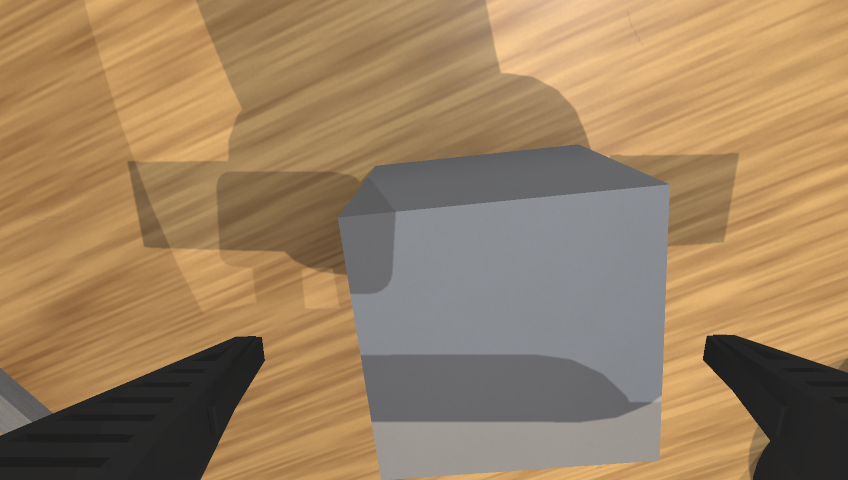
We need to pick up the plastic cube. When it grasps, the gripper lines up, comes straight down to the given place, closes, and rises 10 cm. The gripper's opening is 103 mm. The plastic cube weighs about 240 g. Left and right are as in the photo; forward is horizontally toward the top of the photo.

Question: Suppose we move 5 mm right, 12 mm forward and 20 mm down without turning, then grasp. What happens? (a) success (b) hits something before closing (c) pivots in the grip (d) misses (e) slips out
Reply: a

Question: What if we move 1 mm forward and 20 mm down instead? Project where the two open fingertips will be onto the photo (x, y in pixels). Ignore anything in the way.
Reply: (287, 306) and (666, 304)

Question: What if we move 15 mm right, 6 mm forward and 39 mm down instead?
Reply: (352, 267) and (692, 265)

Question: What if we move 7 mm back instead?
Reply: (266, 374) and (698, 373)

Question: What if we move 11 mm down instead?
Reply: (277, 327) and (682, 326)
